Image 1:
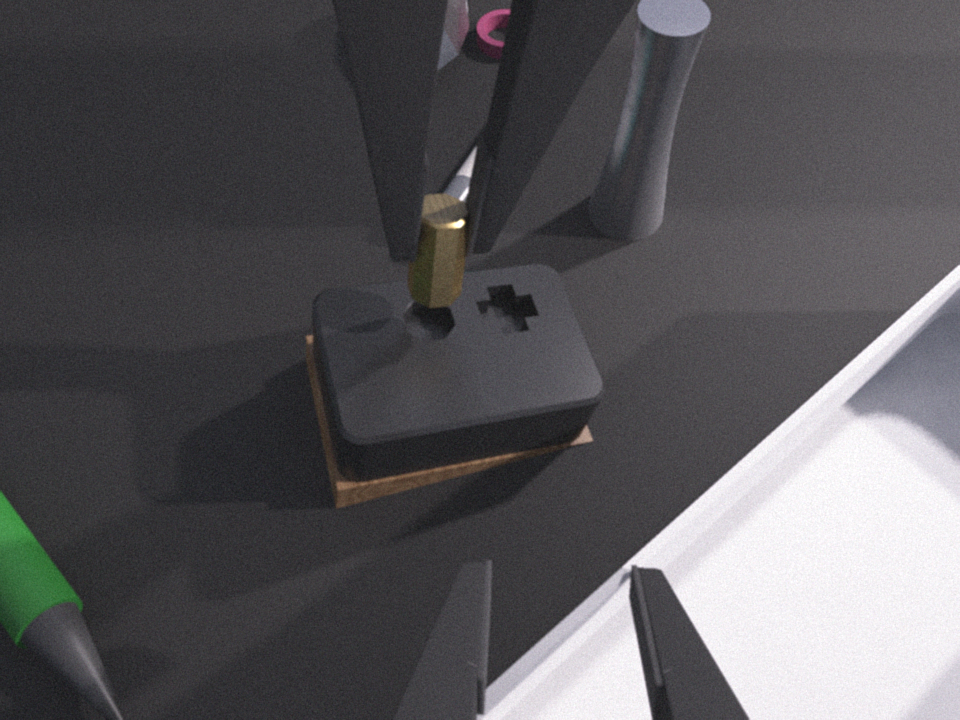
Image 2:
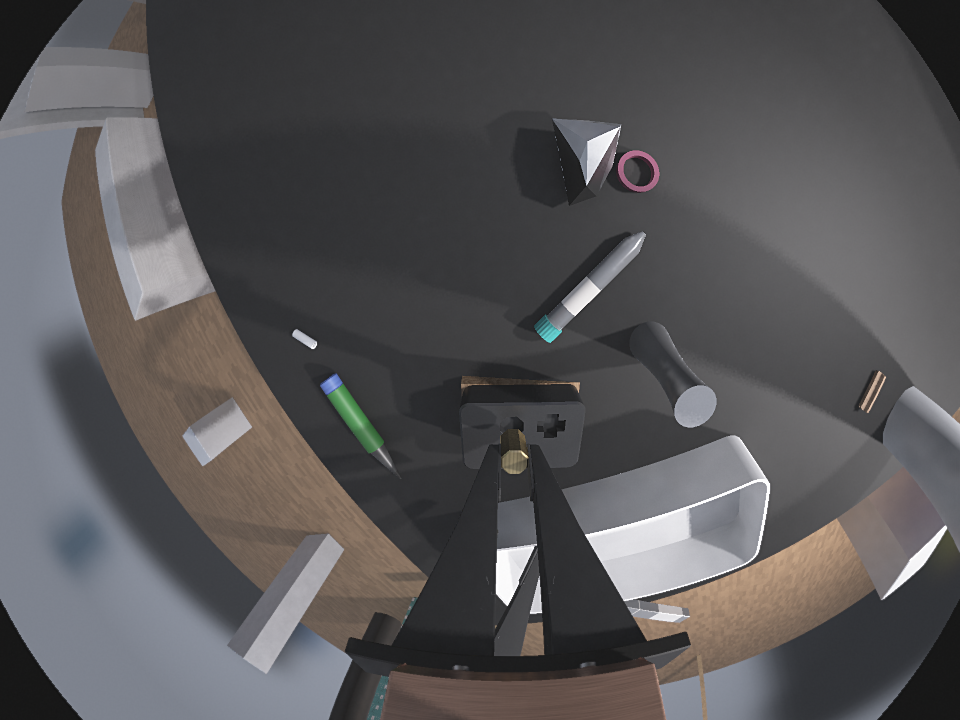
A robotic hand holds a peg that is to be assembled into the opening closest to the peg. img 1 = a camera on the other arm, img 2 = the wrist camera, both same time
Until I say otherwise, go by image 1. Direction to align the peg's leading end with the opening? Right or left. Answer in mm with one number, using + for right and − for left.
0

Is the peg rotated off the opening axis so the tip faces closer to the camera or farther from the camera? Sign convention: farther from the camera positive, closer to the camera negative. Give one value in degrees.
-10

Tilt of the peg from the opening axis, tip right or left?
right

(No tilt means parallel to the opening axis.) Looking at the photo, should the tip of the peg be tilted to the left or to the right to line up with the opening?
To the left.
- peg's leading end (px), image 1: (433, 291)
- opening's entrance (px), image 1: (428, 319)
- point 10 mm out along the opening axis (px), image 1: (432, 298)
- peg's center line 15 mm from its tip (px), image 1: (438, 249)
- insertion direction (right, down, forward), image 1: [-0.16, 0.55, 0.82]
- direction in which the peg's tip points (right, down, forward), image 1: [-0.11, 0.69, 0.72]
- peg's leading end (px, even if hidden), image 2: (512, 439)
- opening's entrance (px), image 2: (511, 426)
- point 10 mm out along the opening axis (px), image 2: (512, 436)
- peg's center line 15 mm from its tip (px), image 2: (513, 451)
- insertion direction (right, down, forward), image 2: [0.05, -0.38, 0.92]
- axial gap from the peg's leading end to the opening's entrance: 13 mm
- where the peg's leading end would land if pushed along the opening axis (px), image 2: (511, 426)
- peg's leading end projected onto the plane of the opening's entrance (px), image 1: (428, 319)
